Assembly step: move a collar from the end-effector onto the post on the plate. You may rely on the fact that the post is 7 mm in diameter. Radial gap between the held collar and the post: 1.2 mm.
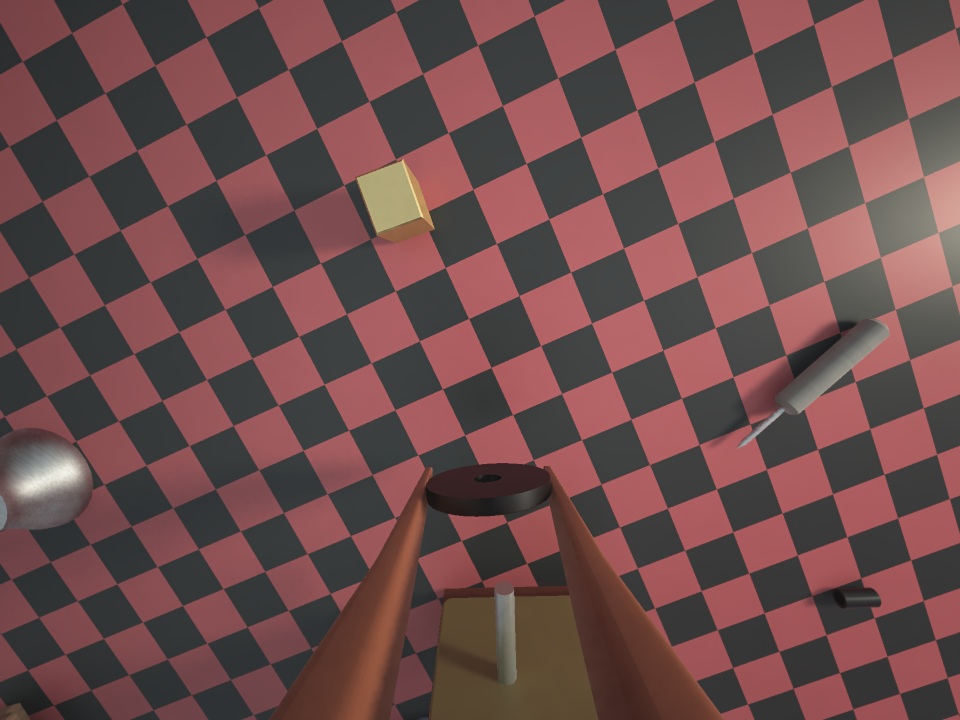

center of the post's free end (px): (504, 588)
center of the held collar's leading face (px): (489, 494)
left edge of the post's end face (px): (494, 588)
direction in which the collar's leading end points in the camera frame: [0.08, 1.00, -0.02]
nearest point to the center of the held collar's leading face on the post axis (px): (501, 494)
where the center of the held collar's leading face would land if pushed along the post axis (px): (492, 588)
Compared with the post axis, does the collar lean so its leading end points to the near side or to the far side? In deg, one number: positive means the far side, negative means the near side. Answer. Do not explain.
-11
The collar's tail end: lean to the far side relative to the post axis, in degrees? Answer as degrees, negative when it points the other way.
+11
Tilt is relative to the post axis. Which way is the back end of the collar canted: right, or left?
It's canted left.
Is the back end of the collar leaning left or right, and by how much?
Left, 2°
